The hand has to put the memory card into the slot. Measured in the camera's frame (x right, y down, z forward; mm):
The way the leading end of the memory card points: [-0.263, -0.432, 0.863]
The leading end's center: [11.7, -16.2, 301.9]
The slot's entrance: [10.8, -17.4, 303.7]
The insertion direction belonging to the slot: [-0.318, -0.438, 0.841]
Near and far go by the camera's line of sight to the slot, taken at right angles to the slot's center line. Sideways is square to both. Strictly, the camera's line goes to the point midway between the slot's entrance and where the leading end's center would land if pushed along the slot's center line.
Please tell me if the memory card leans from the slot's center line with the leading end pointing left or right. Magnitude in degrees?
Right, 2.1 degrees
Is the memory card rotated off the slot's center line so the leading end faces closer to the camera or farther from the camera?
Farther
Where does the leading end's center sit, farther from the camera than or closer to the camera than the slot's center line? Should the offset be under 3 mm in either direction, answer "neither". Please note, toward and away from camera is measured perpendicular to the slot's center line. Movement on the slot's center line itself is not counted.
neither
